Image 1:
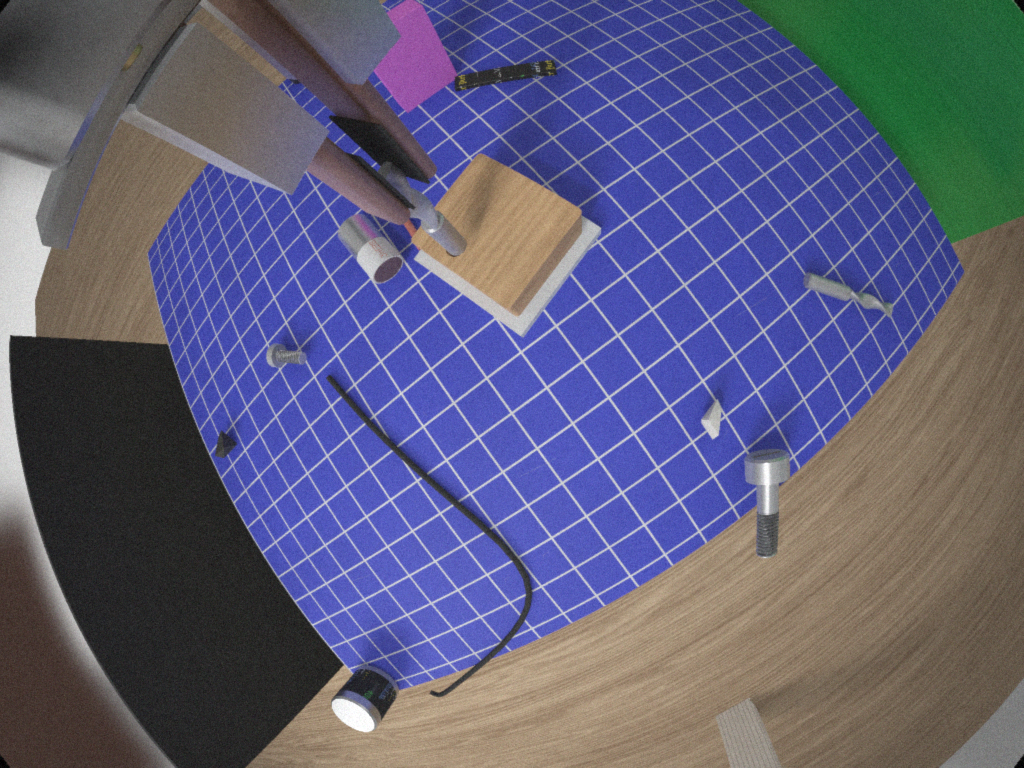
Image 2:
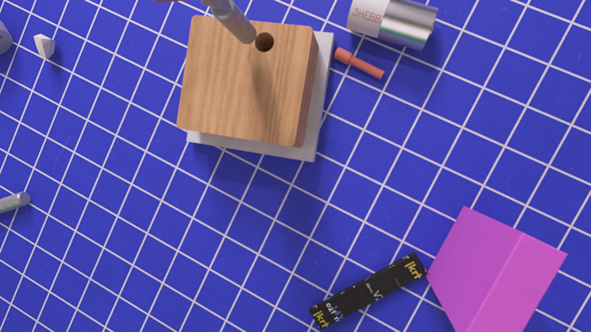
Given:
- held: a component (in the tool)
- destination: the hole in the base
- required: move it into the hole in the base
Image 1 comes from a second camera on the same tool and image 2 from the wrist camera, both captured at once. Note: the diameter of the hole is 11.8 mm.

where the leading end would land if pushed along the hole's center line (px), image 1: (463, 252)
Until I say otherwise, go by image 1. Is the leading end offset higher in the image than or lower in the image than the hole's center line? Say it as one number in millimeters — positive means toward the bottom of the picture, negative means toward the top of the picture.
4
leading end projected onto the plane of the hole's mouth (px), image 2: (253, 41)
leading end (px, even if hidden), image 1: (457, 246)
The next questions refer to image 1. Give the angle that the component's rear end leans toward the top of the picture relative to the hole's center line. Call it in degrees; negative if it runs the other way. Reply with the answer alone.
0.1
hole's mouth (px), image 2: (264, 42)
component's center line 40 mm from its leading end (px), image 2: (220, 5)
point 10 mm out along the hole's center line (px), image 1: (449, 241)
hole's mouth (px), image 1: (454, 247)
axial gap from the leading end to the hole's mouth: 11 mm
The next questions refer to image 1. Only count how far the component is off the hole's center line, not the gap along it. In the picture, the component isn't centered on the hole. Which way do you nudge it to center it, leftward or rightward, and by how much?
Leftward, 5 mm
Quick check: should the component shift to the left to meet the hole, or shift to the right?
It should shift to the left.
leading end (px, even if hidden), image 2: (247, 34)
